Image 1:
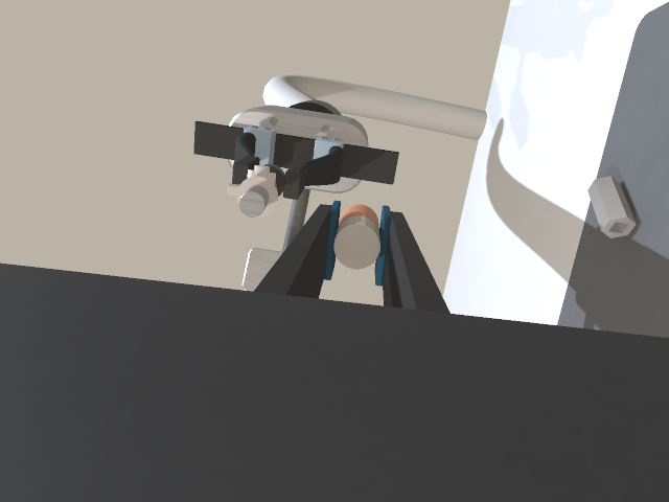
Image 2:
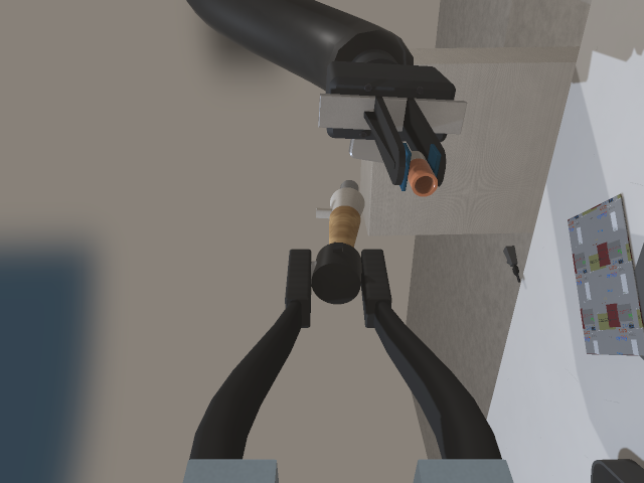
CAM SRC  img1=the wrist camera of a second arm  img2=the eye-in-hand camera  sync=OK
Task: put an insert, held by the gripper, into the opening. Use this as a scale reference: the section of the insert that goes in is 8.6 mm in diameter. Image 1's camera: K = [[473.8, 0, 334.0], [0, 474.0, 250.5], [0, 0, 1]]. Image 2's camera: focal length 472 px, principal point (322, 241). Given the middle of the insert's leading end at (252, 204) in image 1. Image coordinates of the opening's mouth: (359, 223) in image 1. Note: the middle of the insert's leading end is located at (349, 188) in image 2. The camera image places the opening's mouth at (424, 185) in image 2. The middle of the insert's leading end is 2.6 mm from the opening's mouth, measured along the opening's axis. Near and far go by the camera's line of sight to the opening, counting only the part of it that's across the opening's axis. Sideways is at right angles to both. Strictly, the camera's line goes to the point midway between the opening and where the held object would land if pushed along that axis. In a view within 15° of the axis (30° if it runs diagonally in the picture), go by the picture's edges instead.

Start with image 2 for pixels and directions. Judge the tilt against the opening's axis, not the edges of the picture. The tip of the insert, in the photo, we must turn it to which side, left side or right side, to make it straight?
left

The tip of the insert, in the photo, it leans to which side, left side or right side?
right

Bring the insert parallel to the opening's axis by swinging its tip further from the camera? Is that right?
No

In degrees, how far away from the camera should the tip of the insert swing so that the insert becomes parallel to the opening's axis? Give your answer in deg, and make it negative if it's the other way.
-5
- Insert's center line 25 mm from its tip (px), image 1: (259, 194)
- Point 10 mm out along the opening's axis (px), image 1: (360, 217)
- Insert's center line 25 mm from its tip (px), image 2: (346, 211)
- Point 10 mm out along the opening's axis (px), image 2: (429, 194)
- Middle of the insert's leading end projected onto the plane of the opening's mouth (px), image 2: (349, 185)
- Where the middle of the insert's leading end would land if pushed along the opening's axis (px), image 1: (250, 205)

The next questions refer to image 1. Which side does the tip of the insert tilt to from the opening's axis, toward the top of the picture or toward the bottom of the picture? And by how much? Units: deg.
Up, 1°

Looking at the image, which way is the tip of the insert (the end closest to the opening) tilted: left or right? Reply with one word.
right

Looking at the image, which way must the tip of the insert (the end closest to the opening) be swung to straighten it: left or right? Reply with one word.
left
